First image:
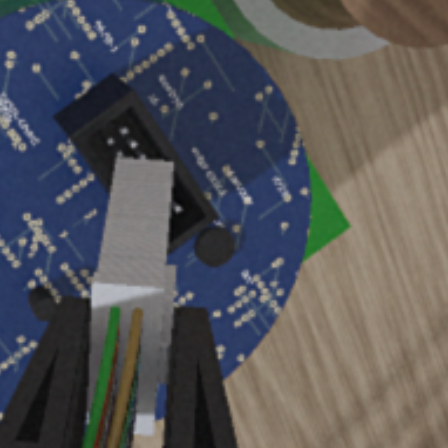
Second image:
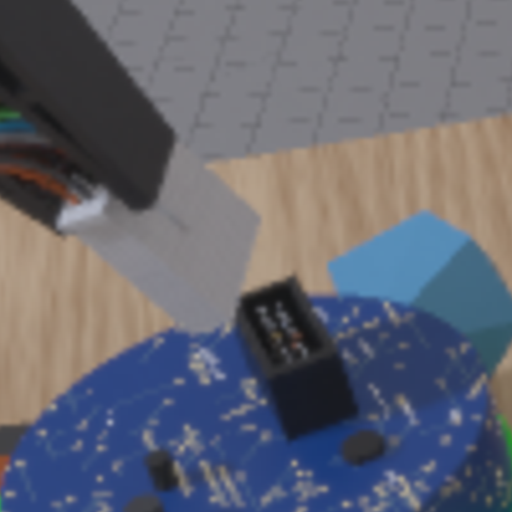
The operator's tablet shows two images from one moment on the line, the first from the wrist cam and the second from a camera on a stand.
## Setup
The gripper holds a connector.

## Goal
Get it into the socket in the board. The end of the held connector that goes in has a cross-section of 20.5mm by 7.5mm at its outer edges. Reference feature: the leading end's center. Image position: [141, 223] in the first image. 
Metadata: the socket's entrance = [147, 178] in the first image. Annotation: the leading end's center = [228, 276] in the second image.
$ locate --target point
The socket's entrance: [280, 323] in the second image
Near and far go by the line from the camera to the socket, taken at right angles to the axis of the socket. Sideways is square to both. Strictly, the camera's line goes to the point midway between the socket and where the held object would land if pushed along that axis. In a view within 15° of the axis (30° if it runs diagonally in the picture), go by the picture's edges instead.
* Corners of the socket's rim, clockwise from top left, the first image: [85, 139], [131, 105], [206, 216], [163, 248]
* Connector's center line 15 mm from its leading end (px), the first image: [133, 288]
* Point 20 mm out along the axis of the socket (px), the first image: [191, 221]
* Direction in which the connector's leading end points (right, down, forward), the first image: [0.11, -0.53, 0.84]
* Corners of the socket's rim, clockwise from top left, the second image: [236, 300], [287, 281], [325, 348], [273, 367]
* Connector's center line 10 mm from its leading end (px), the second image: [185, 238]
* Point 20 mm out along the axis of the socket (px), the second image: [245, 217]
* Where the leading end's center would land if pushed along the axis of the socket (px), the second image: [248, 335]
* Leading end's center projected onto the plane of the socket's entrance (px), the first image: [119, 199]
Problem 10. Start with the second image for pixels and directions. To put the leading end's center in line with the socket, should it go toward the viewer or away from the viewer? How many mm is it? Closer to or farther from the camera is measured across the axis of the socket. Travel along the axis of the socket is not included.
0 mm
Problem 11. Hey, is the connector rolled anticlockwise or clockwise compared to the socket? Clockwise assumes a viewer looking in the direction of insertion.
Clockwise
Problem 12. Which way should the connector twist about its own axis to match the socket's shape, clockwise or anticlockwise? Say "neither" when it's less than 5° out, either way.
Anticlockwise
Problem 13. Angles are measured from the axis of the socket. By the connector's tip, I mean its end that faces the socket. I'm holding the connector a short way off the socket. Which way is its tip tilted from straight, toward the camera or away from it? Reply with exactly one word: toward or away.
away
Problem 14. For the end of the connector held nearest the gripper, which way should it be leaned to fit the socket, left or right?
right
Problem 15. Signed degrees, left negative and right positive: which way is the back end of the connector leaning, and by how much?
-24°
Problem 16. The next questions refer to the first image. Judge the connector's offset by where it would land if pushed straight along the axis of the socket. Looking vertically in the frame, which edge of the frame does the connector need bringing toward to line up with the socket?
The top edge
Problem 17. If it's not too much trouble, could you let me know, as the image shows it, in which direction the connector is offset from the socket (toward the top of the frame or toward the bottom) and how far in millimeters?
Toward the bottom of the frame, 3 mm
